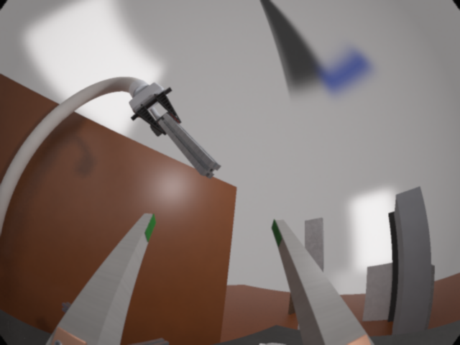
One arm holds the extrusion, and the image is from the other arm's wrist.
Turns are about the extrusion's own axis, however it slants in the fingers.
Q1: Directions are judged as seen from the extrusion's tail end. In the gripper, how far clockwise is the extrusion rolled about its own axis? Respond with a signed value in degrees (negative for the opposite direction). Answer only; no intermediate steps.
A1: 18
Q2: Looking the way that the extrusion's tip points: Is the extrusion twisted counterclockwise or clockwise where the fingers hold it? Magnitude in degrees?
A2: Clockwise, 18°
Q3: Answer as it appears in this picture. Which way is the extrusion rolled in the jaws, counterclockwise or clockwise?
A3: Counterclockwise
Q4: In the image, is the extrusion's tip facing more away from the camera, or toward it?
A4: Toward
